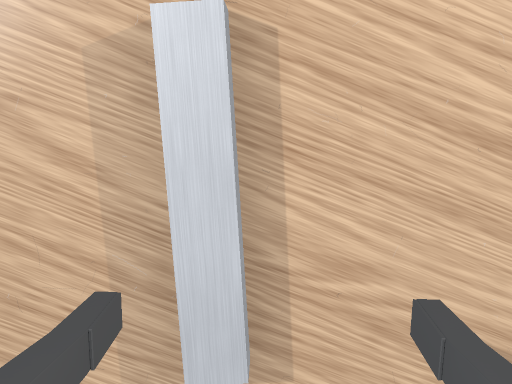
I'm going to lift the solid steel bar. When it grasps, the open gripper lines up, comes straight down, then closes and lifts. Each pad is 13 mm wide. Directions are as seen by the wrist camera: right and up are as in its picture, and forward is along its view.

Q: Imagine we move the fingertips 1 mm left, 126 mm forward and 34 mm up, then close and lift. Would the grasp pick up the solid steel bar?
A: No.

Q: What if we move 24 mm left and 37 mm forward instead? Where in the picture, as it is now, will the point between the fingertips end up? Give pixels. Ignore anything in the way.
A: (203, 290)

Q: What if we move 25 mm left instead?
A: (190, 313)

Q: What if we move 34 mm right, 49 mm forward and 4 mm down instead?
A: (341, 293)
